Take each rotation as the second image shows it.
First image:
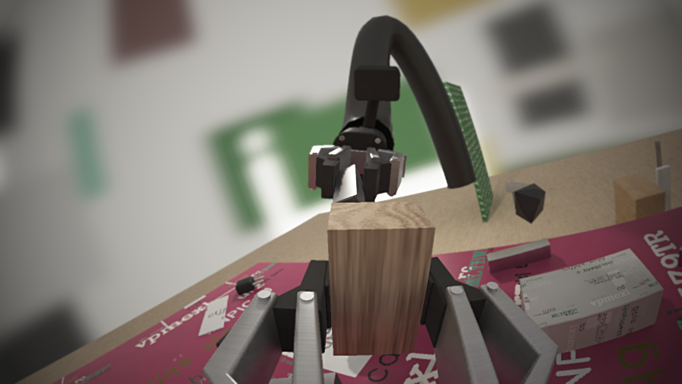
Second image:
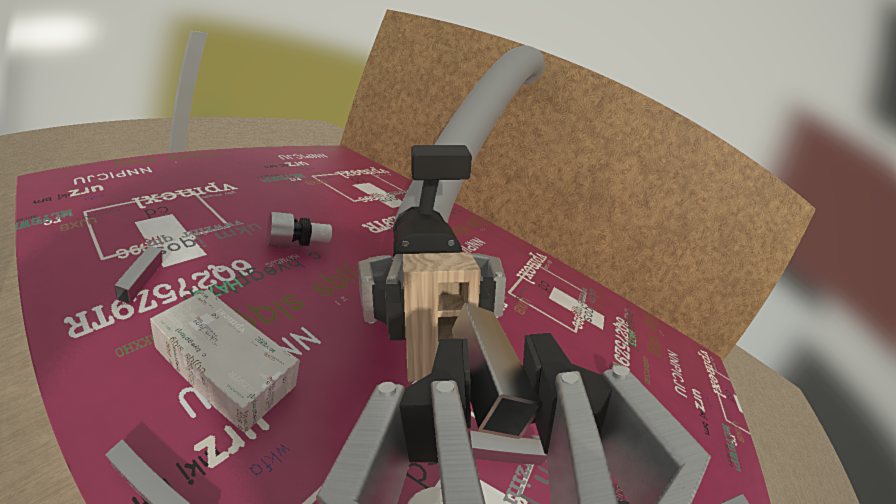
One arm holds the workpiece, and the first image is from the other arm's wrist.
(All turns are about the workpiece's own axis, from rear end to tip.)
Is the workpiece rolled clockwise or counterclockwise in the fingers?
clockwise
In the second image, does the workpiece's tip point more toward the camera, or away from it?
away
